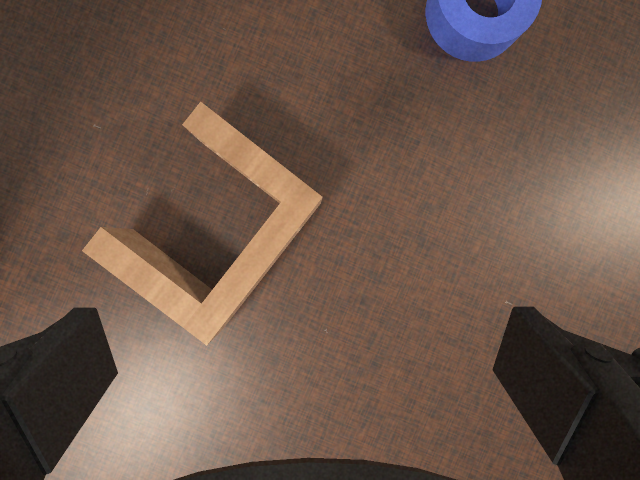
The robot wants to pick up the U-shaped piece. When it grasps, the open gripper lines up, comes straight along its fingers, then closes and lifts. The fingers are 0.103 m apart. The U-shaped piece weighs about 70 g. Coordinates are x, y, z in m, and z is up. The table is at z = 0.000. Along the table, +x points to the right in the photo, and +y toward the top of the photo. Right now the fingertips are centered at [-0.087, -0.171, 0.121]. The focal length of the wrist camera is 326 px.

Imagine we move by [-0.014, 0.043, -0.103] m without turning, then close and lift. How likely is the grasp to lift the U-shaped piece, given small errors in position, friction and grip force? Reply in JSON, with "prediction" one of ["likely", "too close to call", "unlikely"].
{"prediction": "likely"}

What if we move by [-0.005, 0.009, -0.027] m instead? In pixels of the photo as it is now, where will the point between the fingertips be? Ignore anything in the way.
[294, 289]
